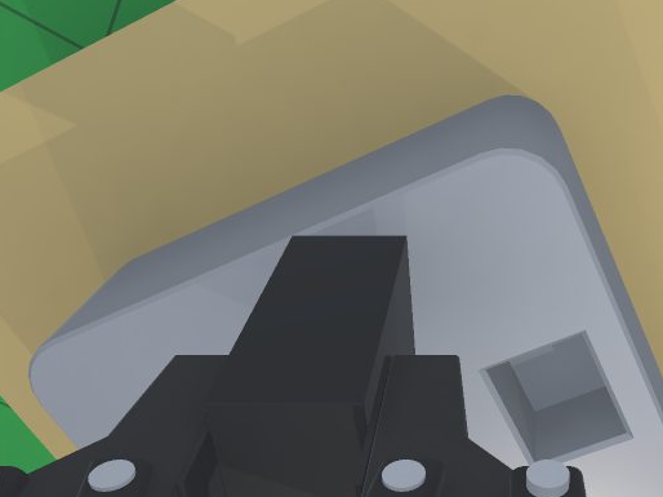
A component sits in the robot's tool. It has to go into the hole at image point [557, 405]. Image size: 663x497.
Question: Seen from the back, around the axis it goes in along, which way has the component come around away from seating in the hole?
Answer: Clockwise
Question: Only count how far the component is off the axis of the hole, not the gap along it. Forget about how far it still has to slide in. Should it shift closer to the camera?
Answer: No
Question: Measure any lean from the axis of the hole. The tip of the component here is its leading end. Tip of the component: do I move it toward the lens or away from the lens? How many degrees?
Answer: Away from the lens, 2°
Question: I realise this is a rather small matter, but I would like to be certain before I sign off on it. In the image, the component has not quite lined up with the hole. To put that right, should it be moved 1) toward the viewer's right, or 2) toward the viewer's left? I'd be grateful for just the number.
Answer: 1
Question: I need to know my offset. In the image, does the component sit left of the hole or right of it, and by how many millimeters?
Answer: Left of it, 38.5 mm
